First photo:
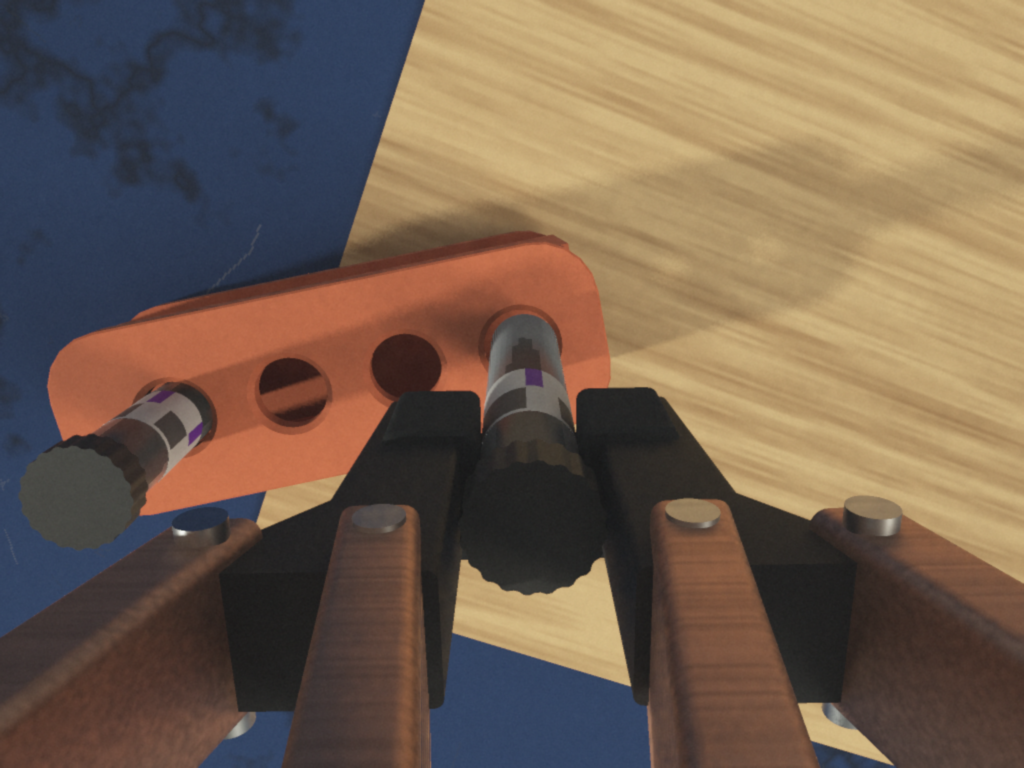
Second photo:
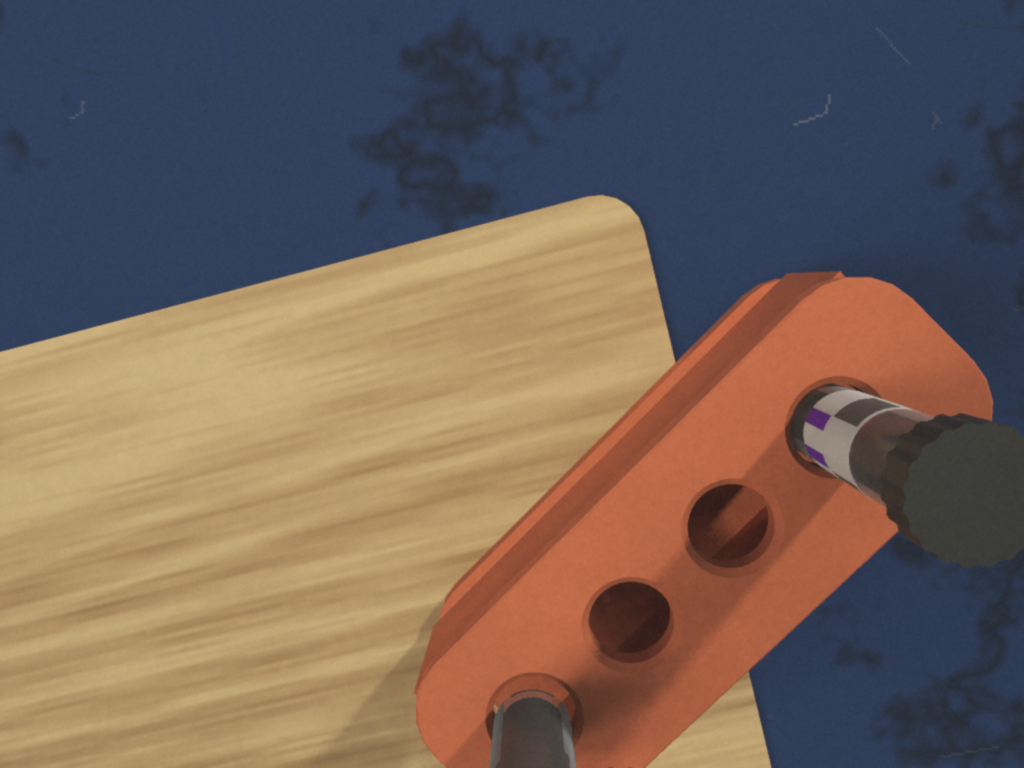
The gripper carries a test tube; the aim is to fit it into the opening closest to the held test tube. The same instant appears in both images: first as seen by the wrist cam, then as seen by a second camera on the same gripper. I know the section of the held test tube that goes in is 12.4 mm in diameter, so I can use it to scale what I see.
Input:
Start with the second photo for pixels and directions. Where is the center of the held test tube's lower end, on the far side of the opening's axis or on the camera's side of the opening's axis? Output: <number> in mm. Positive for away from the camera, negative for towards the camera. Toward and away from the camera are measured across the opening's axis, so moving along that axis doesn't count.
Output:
0.7
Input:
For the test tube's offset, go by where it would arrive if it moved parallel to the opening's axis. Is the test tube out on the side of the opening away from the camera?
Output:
Yes
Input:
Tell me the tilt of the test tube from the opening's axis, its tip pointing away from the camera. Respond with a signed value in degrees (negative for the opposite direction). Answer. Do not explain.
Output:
5
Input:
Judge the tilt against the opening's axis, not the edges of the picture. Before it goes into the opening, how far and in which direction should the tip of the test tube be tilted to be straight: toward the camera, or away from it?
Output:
5° toward the camera
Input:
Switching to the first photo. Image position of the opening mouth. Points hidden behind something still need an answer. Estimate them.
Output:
(520, 346)
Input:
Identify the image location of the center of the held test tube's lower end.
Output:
(524, 345)
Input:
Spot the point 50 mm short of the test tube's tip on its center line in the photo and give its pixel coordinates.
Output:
(529, 445)
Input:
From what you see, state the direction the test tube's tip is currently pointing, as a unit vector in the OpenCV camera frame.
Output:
[0.00, -0.30, 0.95]
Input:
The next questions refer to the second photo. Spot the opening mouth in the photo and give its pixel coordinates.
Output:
(534, 719)
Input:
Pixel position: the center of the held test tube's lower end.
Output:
(532, 725)
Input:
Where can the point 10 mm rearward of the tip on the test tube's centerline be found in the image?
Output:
(532, 754)
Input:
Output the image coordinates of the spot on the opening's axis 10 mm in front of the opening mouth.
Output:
(534, 754)
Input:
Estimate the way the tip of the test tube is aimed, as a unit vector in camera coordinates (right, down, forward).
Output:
[0.02, -0.03, 1.00]
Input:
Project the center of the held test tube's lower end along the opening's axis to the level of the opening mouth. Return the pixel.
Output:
(532, 723)
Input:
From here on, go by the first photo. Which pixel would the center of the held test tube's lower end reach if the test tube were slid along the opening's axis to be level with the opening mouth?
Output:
(523, 344)
